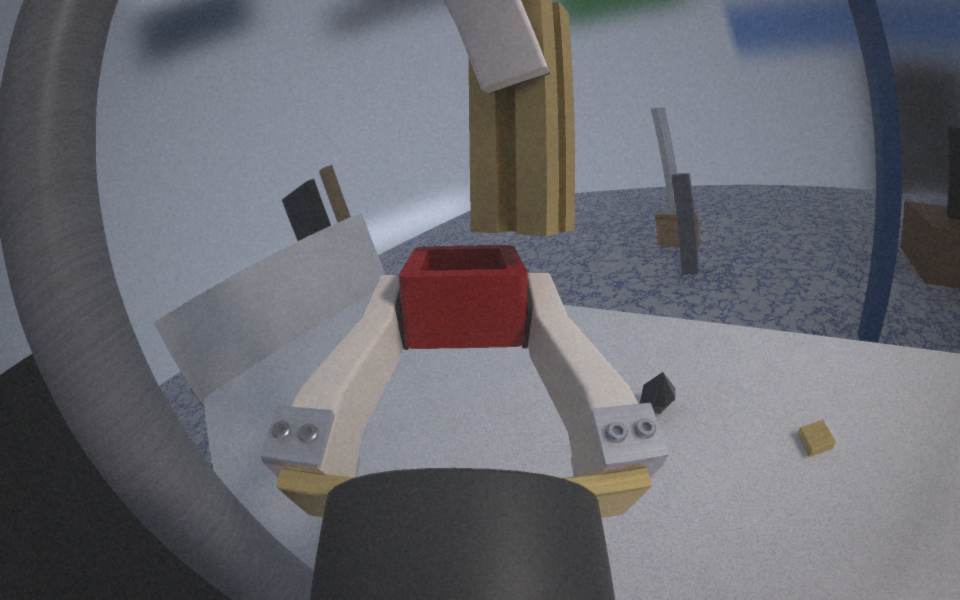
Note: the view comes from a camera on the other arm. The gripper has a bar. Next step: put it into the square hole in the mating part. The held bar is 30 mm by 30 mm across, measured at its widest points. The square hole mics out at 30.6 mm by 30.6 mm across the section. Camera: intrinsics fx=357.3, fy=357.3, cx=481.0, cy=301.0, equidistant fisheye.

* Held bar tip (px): [525, 230]
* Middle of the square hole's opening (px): [463, 258]
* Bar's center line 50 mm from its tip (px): [524, 102]
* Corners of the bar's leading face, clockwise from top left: [470, 232], [509, 226], [574, 230], [546, 236]
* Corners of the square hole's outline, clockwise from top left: [428, 249], [499, 248], [507, 269], [419, 270]
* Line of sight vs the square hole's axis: 75°
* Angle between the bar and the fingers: 17°
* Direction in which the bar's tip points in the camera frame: [0.01, 0.96, 0.28]
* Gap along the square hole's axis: 10.5 mm
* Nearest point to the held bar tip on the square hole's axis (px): [463, 231]
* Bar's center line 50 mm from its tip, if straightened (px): [526, 100]

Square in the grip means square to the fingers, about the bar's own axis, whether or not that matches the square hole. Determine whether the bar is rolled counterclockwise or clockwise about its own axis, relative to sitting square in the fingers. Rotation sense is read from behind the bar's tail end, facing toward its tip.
Clockwise

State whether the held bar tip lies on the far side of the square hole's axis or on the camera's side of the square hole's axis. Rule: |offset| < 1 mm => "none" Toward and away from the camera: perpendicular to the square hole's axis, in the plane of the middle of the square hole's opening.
Far side

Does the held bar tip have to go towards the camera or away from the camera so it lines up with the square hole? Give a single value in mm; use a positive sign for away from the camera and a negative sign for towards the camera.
-2.7

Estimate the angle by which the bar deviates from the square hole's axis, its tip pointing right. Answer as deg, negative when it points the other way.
0

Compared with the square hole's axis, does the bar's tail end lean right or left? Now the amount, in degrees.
0°

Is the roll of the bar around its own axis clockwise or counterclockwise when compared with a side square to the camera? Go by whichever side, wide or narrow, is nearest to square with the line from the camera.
Clockwise

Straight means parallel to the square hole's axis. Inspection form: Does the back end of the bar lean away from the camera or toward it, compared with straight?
The back end leans 6° away from the camera.

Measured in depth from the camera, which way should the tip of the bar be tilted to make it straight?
Away from the camera

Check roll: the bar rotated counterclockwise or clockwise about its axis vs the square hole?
Clockwise

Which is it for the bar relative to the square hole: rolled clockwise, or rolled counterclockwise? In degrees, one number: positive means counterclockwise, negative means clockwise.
-35
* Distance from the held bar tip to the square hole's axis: 23.8 mm
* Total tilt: 6°
